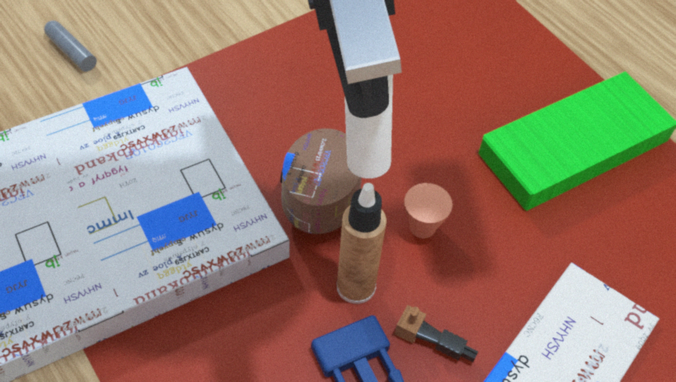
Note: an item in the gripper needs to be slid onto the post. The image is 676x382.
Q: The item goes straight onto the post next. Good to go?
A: No. Tilt the item's top 5 deg right and 5 deg closer to the camera, pivoting on its leading end. Shift the item 1.0 mm right and 3.9 mm closer to the camera. Then push it straight on.
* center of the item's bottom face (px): (369, 162)
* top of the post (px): (368, 187)
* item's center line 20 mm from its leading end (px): (368, 128)
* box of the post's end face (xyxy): [363, 183, 373, 191]
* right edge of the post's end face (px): (373, 187)
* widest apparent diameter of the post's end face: 10 px
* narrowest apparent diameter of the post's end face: 8 px
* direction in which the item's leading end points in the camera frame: [0.03, 0.65, 0.76]
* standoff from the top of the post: 12.1 mm
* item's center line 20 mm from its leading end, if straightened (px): (372, 131)
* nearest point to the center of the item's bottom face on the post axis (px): (370, 170)
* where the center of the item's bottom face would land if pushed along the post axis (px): (366, 179)
